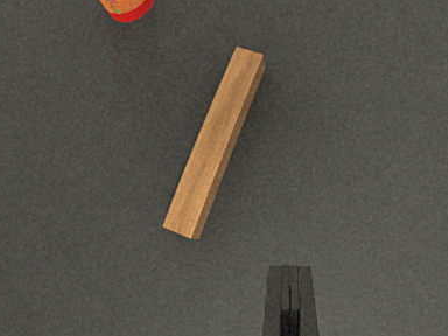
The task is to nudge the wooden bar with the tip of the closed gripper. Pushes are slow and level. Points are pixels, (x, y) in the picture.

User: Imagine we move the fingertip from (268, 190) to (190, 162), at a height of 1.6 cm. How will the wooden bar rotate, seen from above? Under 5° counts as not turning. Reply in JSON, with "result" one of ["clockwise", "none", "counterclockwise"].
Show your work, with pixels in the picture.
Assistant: In the picture, it goes mostly left.
The center of mass is at (216, 141).
The push's line passes below the center of mass.
Pushing left, below the center of mass, turns it clockwise.
Answer: {"result": "clockwise"}
